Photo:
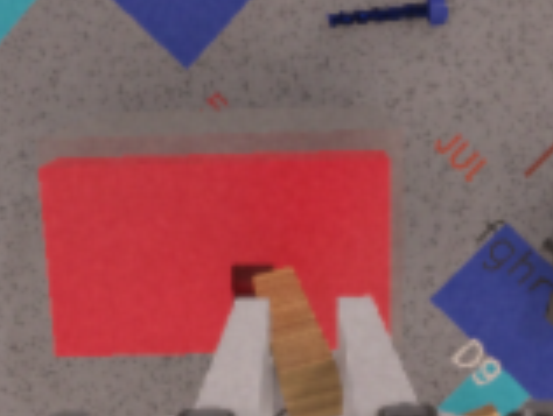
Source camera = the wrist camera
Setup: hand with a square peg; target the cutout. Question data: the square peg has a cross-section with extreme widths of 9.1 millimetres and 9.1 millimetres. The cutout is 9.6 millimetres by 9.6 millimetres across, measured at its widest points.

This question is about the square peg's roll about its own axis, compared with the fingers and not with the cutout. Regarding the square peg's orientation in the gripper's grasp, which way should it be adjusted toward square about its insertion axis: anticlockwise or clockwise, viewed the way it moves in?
Clockwise
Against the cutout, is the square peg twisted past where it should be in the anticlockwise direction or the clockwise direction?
anticlockwise
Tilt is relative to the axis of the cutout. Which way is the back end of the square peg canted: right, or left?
It's canted right.
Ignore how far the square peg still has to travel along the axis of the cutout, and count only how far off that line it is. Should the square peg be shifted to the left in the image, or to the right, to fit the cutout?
It should be shifted to the left.
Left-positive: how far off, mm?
-5.3 mm
